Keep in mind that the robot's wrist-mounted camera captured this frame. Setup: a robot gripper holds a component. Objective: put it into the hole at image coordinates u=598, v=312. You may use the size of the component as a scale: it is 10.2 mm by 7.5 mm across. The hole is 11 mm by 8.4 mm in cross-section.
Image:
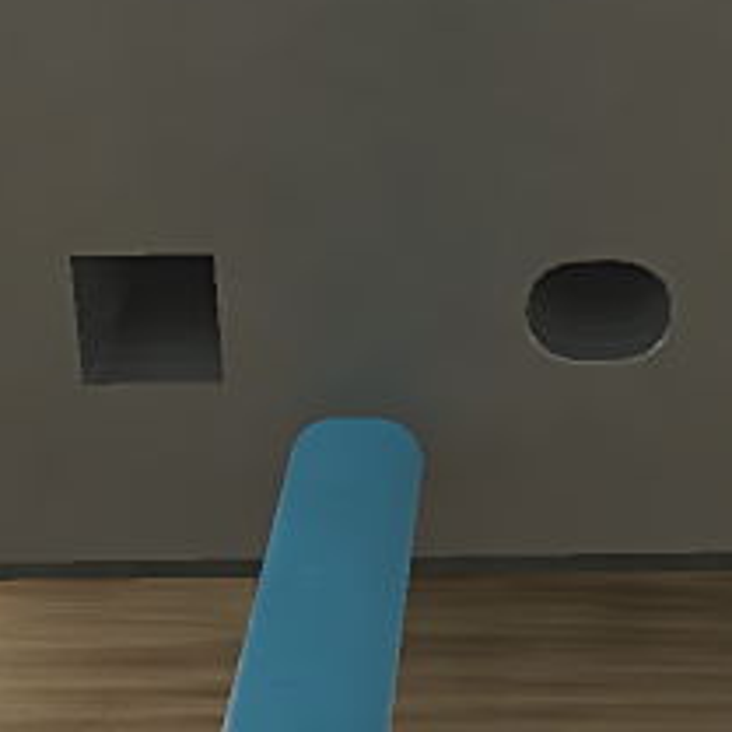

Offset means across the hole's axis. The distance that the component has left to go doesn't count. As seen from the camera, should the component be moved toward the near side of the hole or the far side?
near
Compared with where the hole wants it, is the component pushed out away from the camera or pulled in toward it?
Pushed out
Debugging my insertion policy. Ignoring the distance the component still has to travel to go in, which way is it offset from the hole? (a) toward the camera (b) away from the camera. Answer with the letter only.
b
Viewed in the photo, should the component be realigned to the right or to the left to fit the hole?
Right
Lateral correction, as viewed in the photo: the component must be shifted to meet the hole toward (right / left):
Right
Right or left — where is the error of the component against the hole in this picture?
Left
